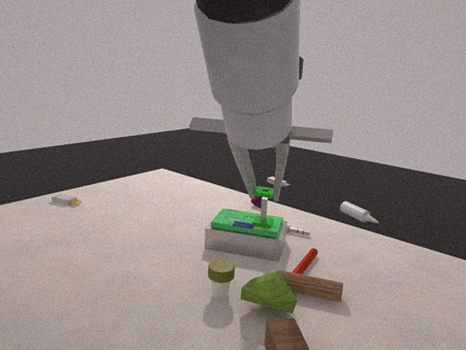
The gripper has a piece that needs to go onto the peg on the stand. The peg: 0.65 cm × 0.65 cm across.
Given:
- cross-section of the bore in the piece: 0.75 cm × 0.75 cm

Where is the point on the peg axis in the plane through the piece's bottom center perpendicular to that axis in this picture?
[265, 186]

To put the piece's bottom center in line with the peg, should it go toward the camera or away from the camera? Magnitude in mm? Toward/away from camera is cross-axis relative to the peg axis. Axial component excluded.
Hard to tell from this view: probably between 20.0 mm away and 36.0 mm away. I'd look again from closer, or from another side.

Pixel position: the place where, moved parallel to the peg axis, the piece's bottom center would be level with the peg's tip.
[264, 206]

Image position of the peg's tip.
[264, 198]

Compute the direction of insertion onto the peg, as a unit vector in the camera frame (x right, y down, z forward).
[-0.05, 0.96, 0.29]

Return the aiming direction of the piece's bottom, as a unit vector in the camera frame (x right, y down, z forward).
[-0.08, 0.95, 0.29]
